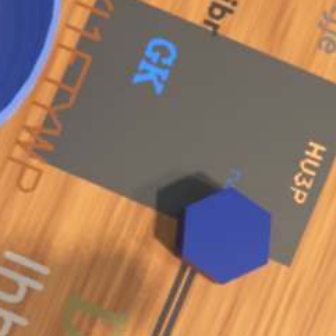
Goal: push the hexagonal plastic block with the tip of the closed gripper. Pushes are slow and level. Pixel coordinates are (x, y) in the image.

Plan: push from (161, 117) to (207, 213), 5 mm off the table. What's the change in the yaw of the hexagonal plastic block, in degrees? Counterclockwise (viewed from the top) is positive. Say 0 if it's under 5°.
0
